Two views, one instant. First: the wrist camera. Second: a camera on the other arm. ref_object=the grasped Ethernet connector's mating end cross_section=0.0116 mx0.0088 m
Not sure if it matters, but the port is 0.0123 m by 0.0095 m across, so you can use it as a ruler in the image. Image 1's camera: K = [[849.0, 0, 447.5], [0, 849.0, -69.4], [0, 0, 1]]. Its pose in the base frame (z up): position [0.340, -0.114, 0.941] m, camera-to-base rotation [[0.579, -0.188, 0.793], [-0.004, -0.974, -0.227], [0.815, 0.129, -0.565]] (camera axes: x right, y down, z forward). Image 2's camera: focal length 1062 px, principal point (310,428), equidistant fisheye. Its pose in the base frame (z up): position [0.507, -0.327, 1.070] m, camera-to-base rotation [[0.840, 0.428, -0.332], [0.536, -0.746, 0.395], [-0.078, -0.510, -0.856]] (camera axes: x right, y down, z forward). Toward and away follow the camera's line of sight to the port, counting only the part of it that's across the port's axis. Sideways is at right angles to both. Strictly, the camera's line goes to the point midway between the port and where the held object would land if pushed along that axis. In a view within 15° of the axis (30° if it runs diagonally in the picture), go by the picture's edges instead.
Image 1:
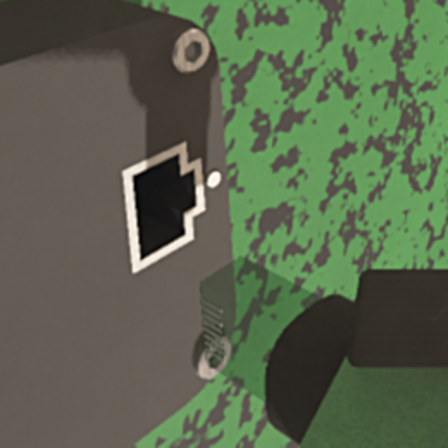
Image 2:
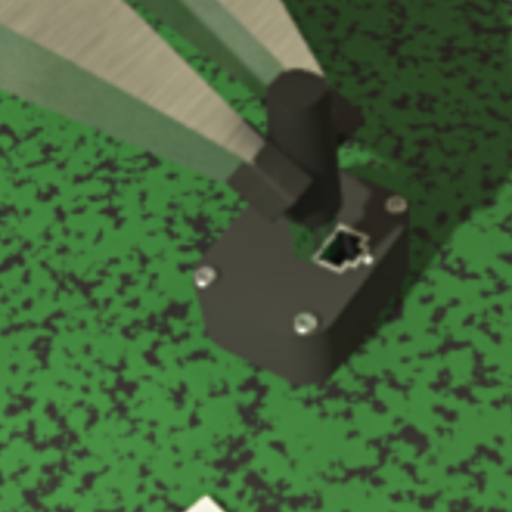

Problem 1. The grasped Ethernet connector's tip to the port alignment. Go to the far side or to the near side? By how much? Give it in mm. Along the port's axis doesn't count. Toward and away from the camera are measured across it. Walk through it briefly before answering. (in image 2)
Image 2: tip at (316,246), port at (340,248)
Image 1: tip at (222,308), port at (159,206)
Let g be the gap along the axis, d the offset away from image 2's camera, and s the offset to the right in image 2
s ≈ -6.1 mm
In image 2 it looks 1.1 mm out along the axis: 0.65 g + 0.76 d + 0.01 s = 1.1
In image 1 it looks 13.2 mm out along the axis: 0.69 g - 0.72 d + 0.11 s = 13.2
Solving: g = 11.5 mm, d = -8.3 mm
Answer: 8.3 mm to the far side

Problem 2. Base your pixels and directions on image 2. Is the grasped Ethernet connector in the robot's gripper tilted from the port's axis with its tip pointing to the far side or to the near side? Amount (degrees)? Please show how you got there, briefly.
If it were straight, the grasped Ethernet connector would be seen about 41° from end-on
It's seen about 41° from end-on
Its rear end leans 41 - 41 = 0°
Answer: 0 degrees

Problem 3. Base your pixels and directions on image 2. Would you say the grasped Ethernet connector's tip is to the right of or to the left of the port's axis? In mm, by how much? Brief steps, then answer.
Tip at (316,246), port at (340,248)
Gap along the axis ≈ 11.5 mm
Pushed straight in, it lands at (319,274)
Its miss has a component of 23.0 px left
Scale that way ≈ 3.74 px/mm
Offset = 23.0 / 3.74 = 6.1 mm
Answer: 6.1 mm left

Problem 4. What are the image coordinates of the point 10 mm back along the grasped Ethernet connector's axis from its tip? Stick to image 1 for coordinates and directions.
(277,340)

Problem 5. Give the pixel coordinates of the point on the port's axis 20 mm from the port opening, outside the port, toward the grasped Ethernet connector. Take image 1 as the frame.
(265,259)

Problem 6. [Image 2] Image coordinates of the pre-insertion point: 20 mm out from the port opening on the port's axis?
(336,197)

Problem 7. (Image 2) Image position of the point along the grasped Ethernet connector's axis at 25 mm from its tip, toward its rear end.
(308,178)

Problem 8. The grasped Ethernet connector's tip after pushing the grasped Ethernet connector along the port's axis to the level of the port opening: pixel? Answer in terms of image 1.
(165,275)
